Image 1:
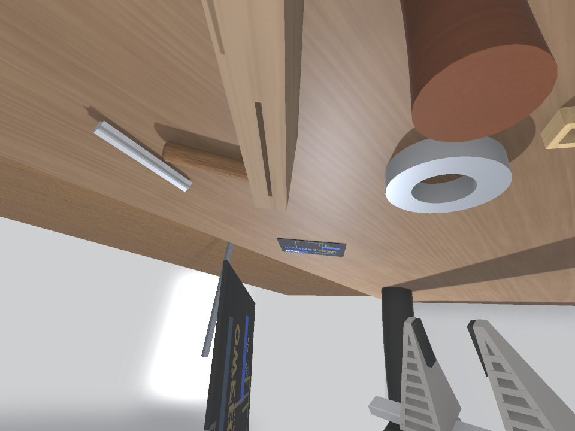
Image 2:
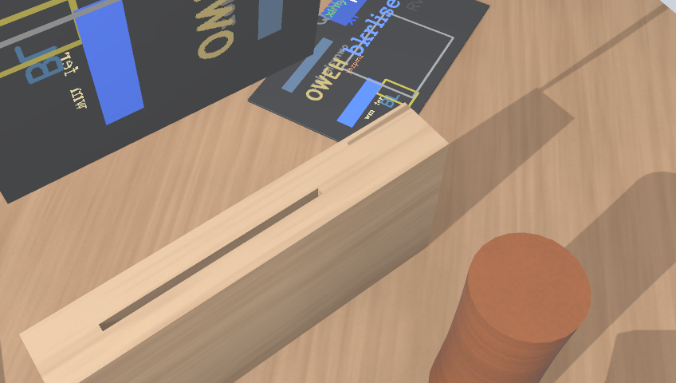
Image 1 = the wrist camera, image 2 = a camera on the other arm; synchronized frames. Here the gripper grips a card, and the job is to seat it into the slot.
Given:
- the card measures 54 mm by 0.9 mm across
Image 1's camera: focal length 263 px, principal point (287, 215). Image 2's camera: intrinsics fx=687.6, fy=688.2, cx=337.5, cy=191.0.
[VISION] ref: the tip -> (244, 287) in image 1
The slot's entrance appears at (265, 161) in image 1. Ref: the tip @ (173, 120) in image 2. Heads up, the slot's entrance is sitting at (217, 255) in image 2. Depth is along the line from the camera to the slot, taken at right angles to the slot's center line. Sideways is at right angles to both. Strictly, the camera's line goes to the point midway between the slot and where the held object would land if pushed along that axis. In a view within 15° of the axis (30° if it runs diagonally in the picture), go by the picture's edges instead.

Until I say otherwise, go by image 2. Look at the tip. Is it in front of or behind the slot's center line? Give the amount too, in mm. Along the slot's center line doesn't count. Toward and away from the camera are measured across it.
In front, 1.1 mm
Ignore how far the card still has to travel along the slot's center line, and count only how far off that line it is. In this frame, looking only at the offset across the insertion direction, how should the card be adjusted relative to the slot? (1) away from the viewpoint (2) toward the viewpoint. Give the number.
1
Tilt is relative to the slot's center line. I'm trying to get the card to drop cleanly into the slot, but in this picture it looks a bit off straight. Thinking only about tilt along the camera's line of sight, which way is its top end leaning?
Toward the camera
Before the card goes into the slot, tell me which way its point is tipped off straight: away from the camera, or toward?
Away
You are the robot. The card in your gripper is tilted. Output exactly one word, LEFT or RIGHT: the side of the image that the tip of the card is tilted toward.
LEFT
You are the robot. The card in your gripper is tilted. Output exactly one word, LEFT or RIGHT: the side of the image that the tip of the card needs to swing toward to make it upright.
RIGHT
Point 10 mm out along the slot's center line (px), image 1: (261, 184)
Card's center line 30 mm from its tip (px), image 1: (235, 408)
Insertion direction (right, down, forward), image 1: [0.13, -0.90, 0.41]
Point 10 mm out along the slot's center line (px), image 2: (209, 231)
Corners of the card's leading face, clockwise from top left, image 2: (15, 195), (303, 54), (306, 58), (17, 200)
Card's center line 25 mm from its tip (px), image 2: (156, 5)
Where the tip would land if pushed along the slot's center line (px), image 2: (217, 259)
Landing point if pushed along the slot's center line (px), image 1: (268, 162)
